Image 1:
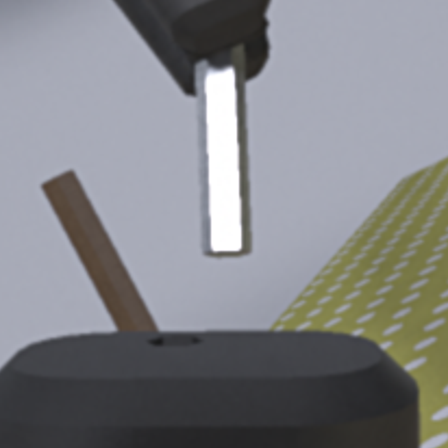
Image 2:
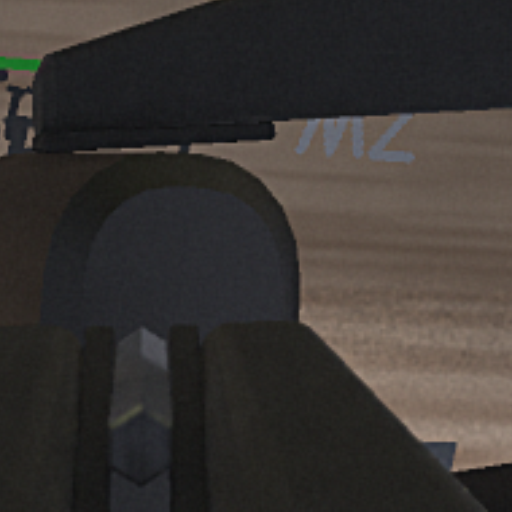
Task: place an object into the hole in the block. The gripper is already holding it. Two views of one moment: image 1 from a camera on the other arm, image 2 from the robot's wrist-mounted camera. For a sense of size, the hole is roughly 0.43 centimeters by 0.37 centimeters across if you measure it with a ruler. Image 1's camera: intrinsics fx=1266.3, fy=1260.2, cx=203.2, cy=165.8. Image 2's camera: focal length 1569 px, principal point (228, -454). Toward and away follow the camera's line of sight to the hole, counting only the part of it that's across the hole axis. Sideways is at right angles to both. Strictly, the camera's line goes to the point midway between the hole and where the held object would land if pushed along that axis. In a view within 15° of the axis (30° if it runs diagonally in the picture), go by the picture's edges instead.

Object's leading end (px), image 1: (227, 255)
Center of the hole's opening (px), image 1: (174, 341)
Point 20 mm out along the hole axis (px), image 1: (166, 60)
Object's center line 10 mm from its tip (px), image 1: (222, 119)
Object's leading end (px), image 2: (141, 356)
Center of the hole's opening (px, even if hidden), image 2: (127, 408)
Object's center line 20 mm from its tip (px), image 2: (141, 408)
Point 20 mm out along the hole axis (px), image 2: (219, 457)
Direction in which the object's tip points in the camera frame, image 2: [-0.05, 0.34, 0.94]
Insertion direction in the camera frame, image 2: [-0.32, 0.34, 0.88]
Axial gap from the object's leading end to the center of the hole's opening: 6.0 mm
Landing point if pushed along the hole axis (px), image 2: (118, 346)
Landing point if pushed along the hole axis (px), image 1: (229, 338)

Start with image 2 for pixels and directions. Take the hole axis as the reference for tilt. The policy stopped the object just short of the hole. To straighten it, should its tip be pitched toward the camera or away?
Its tip should be pitched toward the camera.

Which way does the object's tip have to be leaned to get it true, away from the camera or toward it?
Toward

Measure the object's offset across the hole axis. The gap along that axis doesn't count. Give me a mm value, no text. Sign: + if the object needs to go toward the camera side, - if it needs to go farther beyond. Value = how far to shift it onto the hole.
-2.3

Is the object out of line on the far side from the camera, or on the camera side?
On the camera side, 2.3 mm.

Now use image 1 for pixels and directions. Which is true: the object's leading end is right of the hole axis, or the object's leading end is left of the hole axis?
Right
